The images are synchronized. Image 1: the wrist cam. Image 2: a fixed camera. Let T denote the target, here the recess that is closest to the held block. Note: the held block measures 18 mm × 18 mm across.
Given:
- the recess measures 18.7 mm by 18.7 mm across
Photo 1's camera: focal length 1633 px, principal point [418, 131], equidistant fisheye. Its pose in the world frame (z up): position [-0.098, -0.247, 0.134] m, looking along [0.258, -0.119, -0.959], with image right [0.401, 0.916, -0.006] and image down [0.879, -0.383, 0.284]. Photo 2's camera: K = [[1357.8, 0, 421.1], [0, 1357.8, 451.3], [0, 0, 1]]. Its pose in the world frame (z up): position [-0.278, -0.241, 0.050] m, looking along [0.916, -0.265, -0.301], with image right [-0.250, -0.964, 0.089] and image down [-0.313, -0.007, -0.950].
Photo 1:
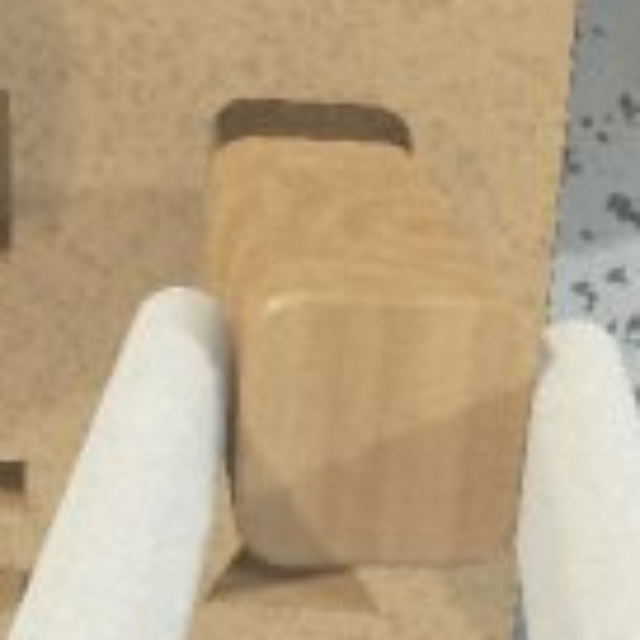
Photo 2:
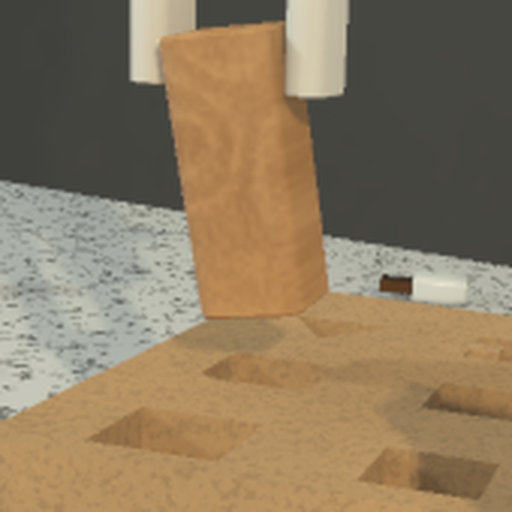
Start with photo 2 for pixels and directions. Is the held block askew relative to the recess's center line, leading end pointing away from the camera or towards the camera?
away

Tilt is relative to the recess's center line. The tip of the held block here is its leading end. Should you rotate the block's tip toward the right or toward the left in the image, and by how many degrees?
Toward the left, 11°

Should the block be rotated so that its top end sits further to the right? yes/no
yes

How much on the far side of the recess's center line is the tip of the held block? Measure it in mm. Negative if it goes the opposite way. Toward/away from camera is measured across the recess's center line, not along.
0.2
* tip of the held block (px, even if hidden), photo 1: [310, 241]
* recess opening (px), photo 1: [307, 198]
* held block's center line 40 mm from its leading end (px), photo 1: [378, 414]
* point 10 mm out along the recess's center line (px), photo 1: [299, 236]
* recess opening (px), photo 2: [269, 371]
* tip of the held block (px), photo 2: [266, 304]
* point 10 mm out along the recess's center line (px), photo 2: [272, 312]
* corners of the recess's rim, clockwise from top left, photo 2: [195, 375], [235, 352], [337, 366], [305, 392]
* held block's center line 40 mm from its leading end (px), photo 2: [232, 54]
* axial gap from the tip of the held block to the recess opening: 11.3 mm
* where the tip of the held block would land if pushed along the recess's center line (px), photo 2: [263, 370]
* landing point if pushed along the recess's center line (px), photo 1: [318, 198]
